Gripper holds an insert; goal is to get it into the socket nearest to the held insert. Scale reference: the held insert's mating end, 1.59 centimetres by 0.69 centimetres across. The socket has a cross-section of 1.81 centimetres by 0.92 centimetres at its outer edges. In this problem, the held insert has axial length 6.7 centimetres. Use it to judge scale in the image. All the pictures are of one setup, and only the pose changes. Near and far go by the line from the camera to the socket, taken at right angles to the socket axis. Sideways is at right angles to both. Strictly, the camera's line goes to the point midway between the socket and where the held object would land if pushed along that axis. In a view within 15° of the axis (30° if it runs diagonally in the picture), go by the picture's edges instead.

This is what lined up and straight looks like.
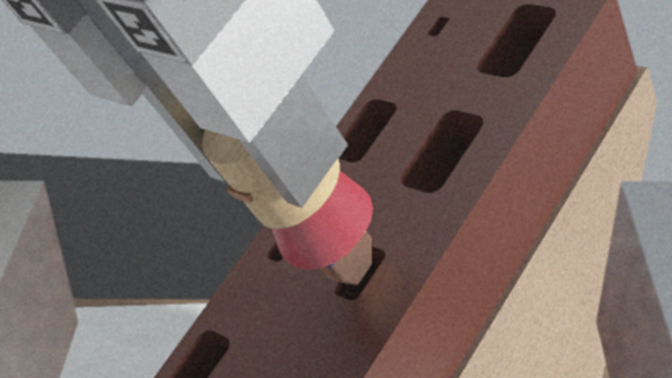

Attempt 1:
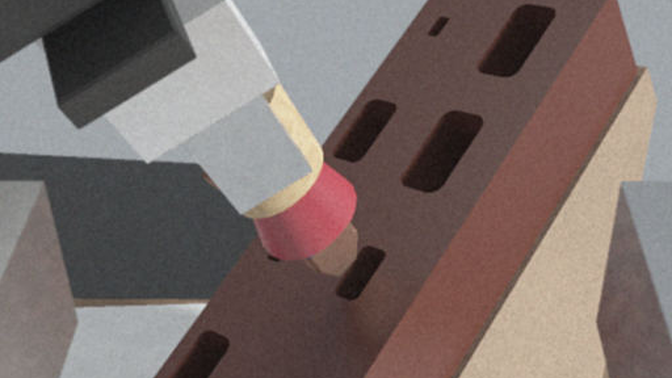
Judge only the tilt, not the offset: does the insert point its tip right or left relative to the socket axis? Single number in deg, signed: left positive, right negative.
0
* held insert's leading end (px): (344, 264)
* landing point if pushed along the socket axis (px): (351, 275)
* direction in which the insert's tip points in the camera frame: [0.38, 0.57, 0.73]
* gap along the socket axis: 5.5 mm

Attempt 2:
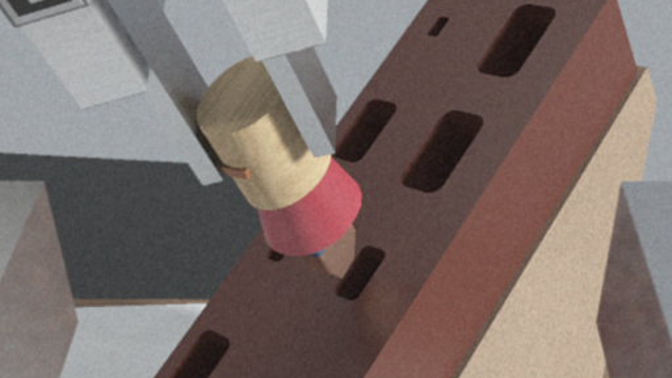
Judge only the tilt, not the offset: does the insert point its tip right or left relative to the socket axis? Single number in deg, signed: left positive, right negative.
5
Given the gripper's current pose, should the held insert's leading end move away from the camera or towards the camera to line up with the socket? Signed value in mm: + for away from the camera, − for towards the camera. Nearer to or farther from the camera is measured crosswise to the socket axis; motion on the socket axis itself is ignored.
1.6
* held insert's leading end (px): (342, 267)
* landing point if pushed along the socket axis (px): (354, 282)
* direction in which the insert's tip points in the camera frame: [0.32, 0.62, 0.71]
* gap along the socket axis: 7.8 mm

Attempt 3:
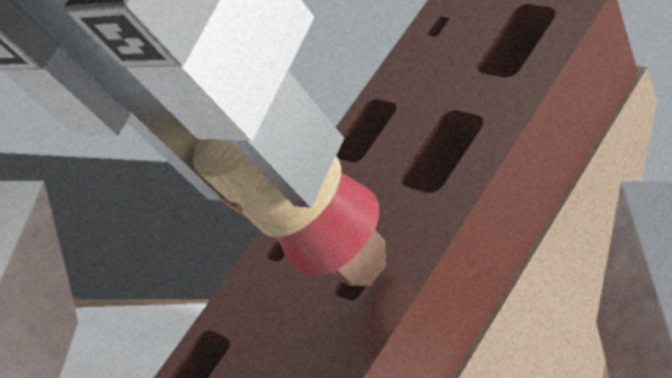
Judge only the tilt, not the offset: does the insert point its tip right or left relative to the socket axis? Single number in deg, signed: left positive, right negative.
-5
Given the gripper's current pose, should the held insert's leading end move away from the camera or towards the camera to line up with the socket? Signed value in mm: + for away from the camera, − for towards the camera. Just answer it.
6.3
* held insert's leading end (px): (374, 273)
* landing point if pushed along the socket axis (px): (378, 279)
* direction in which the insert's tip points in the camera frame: [0.47, 0.52, 0.72]
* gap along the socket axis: 3.4 mm

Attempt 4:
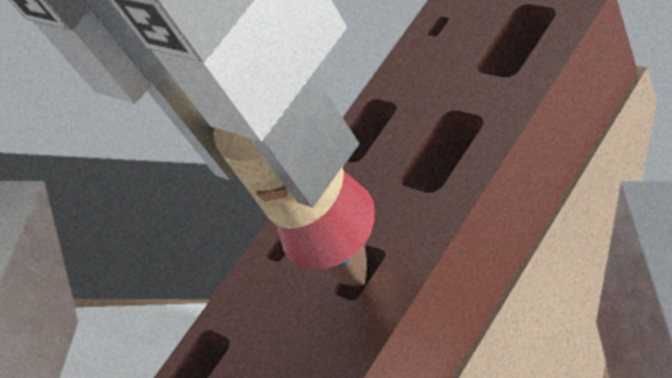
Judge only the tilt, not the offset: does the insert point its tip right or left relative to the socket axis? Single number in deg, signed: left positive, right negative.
2
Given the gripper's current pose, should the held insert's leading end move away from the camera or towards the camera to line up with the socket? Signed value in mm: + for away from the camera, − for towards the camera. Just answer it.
1.8
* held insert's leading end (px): (359, 273)
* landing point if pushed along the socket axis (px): (362, 276)
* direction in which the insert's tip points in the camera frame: [0.34, 0.57, 0.74]
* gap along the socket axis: 1.8 mm

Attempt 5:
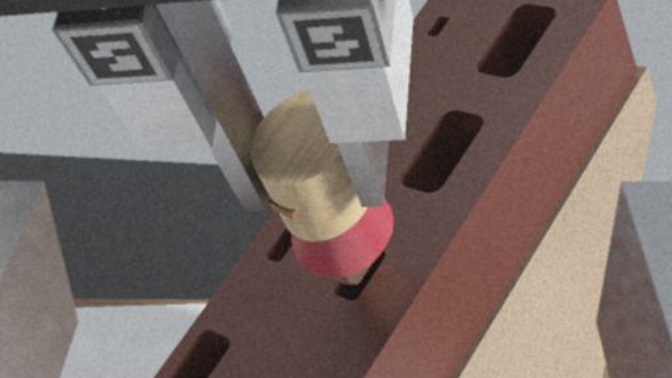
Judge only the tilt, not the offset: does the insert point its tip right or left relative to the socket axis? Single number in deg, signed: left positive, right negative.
6
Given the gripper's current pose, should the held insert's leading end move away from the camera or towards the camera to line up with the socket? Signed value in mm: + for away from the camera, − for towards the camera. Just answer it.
0.4
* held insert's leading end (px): (359, 271)
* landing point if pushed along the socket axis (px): (361, 273)
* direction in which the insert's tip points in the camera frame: [0.18, 0.49, 0.85]
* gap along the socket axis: 0.9 mm

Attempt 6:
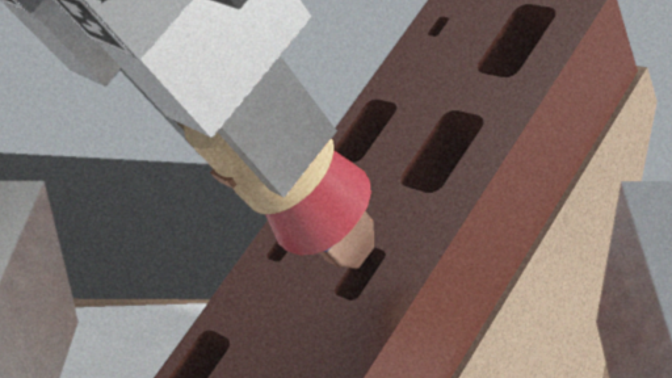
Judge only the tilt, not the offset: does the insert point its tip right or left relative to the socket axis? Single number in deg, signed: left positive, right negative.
-3
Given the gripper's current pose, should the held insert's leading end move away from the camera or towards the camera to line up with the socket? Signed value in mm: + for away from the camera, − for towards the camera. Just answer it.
5.9
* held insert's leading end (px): (361, 255)
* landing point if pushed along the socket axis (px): (378, 278)
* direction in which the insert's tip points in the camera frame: [0.42, 0.53, 0.73]
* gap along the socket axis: 11.9 mm

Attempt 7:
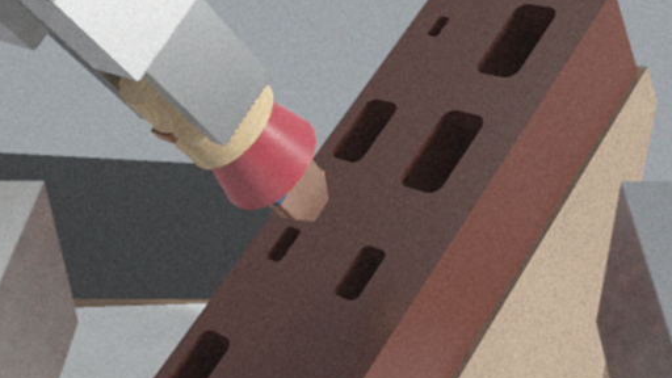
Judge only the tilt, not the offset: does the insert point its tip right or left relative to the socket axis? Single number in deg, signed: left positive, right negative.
-7
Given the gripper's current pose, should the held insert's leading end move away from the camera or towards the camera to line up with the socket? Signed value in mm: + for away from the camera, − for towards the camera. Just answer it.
-6.4
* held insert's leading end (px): (317, 209)
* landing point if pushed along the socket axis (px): (352, 257)
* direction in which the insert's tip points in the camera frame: [0.47, 0.49, 0.73]
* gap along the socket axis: 24.1 mm
